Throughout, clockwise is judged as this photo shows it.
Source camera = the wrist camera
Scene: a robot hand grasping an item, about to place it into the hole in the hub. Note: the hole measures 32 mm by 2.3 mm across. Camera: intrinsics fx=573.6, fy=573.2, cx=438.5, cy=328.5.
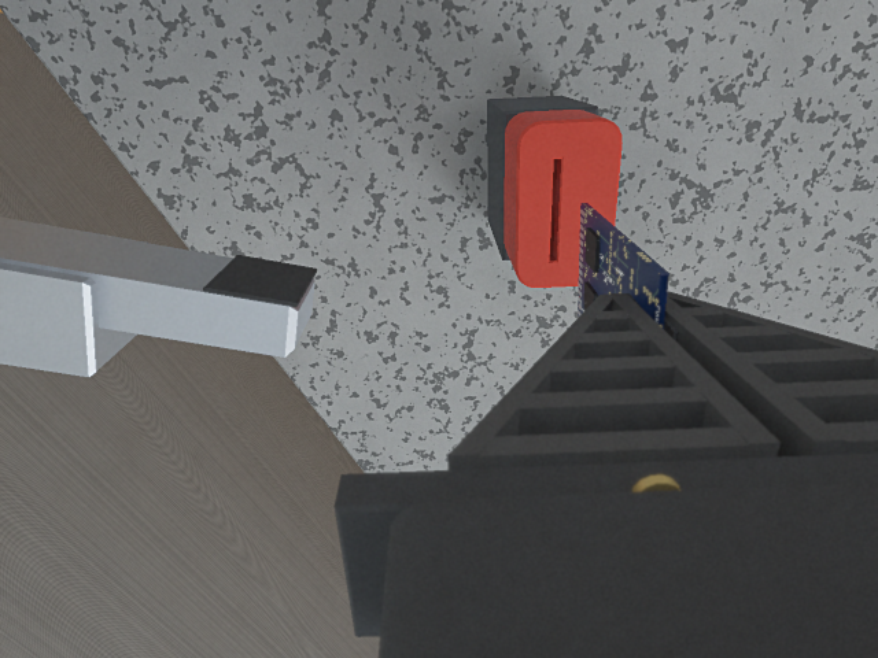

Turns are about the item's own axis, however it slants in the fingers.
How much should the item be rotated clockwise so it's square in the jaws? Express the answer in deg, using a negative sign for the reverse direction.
2
